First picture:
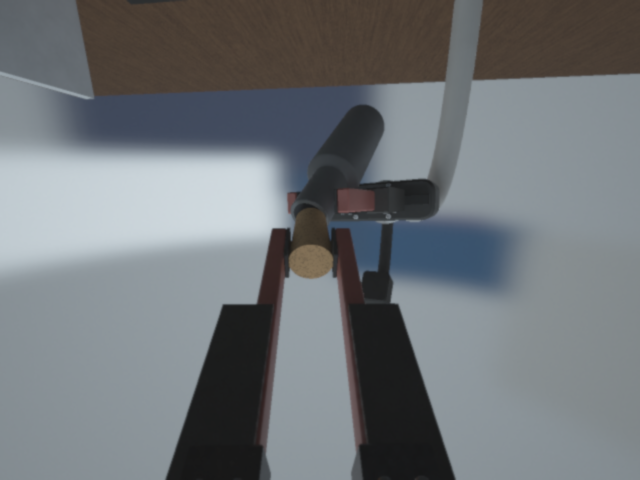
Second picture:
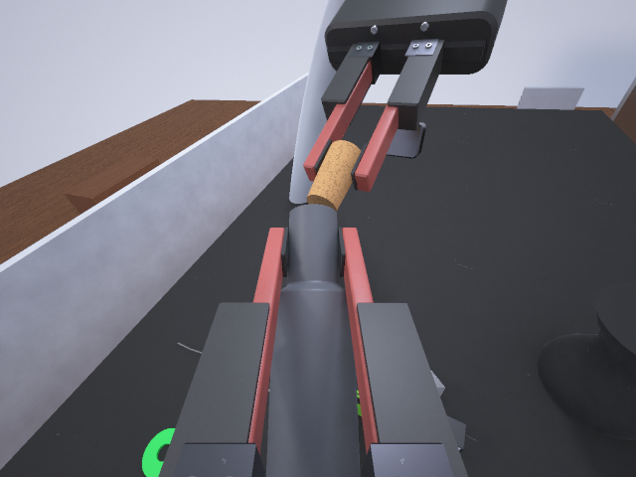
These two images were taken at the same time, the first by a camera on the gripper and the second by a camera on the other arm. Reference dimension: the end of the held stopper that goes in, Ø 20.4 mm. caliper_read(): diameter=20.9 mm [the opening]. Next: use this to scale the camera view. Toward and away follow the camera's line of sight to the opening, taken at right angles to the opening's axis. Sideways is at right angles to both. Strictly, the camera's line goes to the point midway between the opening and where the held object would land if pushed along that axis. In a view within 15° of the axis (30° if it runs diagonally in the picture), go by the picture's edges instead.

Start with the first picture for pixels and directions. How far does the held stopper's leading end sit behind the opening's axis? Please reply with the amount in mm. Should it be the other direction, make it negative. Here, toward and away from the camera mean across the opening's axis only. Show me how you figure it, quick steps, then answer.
The first picture: tip at (310, 221), opening at (309, 216)
The second picture: tip at (321, 204), opening at (313, 214)
Let g be the gap along the axis, d the offset away from the first picture's camera, and s the offset to the right in the first picture
s ≈ 2.3 mm
In the first picture it looks 1.7 mm out along the axis: 0.73 g + 0.68 d - 0.01 s = 1.7
In the second picture it looks 4.5 mm across the axis (right is positive): -0.67 d + 0.74 s = 4.5
Solving: g = 6.3 mm, d = -4.2 mm
Answer: -4.2
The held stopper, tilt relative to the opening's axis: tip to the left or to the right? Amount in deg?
Left, 15 degrees
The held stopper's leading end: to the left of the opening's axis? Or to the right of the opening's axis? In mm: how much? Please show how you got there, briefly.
Tip at (310, 221), opening at (309, 216)
Gap along the axis ≈ 6.2 mm
Pushed straight in, it lands at (314, 214)
Its miss has a component of 3.8 px to the right
Scale that way ≈ 1.64 px/mm
Offset = 3.8 / 1.64 = 2.3 mm
Answer: Right, 2.3 mm
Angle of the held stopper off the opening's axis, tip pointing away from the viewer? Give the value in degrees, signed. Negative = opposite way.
19
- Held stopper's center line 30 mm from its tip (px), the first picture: (310, 252)
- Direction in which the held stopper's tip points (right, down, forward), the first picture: [-0.01, -0.60, 0.80]
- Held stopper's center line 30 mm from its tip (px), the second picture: (341, 163)
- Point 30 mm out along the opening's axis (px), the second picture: (313, 166)
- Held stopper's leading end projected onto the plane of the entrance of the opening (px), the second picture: (321, 215)
